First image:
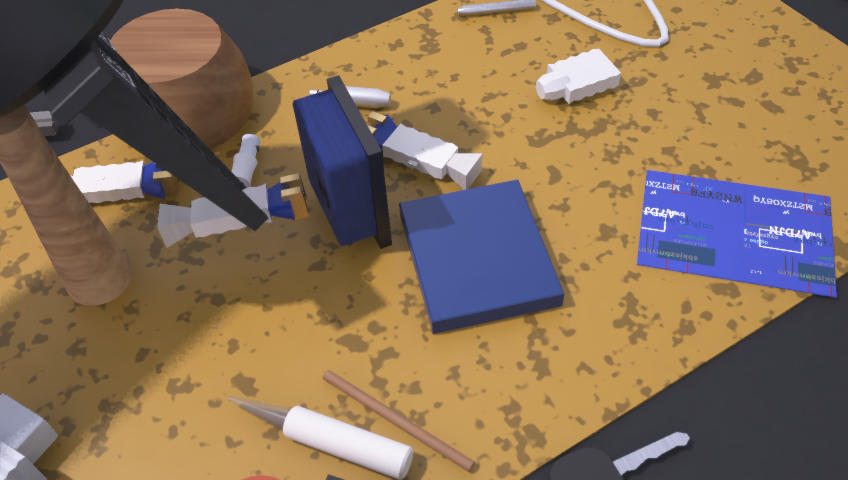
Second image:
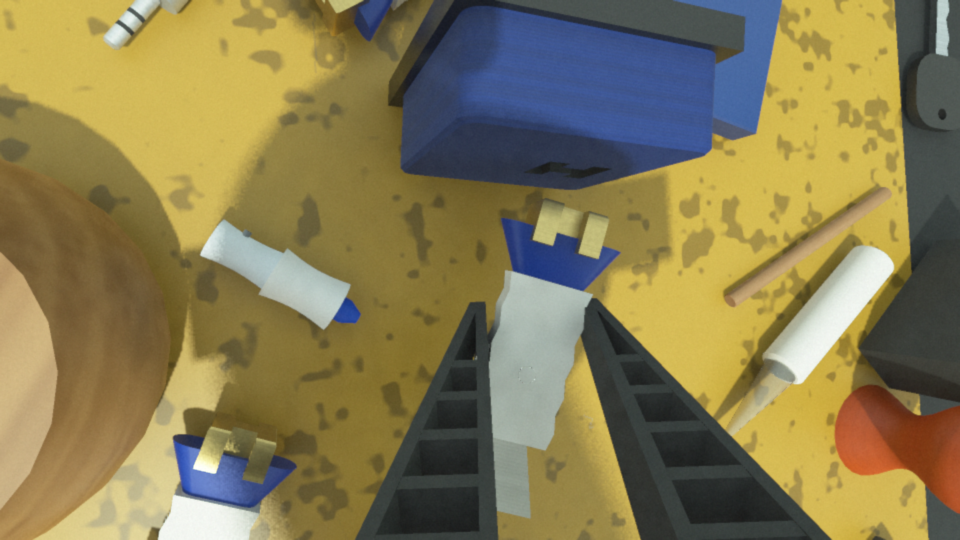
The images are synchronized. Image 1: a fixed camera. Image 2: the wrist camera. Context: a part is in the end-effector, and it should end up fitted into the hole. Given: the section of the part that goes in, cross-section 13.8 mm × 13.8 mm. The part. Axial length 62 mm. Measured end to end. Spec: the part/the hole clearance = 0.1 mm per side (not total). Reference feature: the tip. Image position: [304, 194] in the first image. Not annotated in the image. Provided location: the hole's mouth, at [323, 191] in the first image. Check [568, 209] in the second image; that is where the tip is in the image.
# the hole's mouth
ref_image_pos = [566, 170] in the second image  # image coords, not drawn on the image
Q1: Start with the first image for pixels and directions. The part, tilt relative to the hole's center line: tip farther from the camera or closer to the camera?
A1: closer
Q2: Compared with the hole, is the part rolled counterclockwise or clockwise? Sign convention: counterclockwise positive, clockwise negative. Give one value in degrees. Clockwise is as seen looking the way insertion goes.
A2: 11
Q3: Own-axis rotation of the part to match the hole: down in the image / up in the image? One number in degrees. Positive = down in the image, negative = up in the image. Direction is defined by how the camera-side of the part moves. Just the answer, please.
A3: 11
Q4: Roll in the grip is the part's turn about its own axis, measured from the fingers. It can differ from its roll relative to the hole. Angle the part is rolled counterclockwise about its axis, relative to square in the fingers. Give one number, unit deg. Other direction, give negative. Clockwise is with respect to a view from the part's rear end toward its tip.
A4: -7
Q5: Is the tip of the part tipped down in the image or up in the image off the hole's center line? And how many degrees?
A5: down, 7°
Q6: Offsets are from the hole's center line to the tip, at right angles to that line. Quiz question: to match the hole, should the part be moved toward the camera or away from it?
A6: Away from it
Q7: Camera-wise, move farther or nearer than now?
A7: Farther
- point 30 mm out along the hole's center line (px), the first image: [257, 213]
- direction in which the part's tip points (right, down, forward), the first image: [0.98, -0.22, 0.03]
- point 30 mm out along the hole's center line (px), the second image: [559, 312]
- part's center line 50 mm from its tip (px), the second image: [503, 441]
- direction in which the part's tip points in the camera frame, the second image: [0.27, -0.96, 0.01]
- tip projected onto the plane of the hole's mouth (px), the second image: [570, 169]
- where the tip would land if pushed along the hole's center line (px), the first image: [322, 188]
